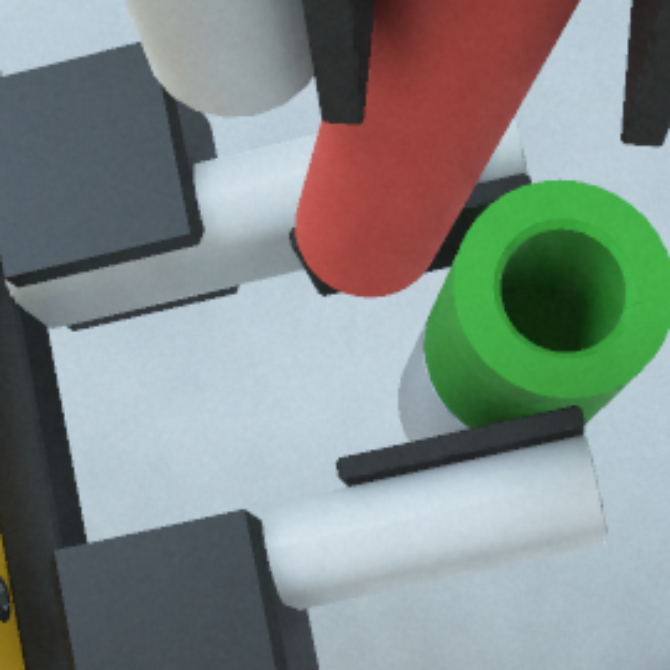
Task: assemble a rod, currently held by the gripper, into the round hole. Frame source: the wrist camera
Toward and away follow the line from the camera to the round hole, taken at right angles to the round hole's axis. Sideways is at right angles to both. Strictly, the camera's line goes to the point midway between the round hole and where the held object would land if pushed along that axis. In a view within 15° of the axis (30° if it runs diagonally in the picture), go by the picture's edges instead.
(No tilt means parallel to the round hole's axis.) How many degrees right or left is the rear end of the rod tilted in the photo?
2° right.
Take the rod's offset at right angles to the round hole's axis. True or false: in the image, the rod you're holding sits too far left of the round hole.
True
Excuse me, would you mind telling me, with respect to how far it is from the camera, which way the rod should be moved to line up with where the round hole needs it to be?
Farther from the camera
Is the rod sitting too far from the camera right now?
No
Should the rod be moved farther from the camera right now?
Yes
